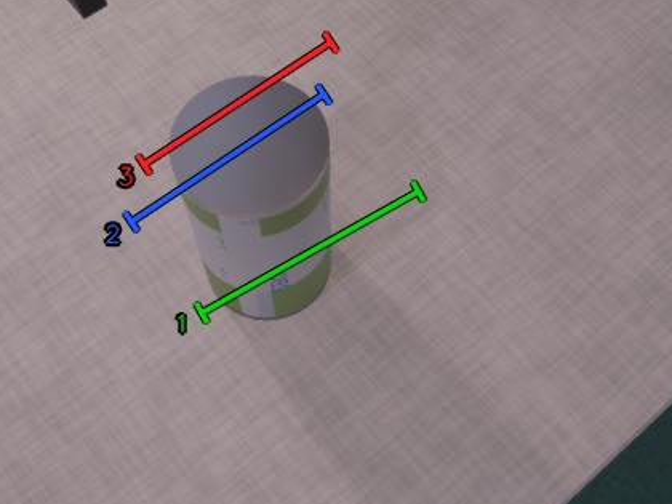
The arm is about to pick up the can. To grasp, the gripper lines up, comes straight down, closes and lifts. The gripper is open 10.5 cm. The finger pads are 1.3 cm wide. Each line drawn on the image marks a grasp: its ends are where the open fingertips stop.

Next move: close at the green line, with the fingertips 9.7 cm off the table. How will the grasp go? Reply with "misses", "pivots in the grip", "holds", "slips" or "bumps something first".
misses
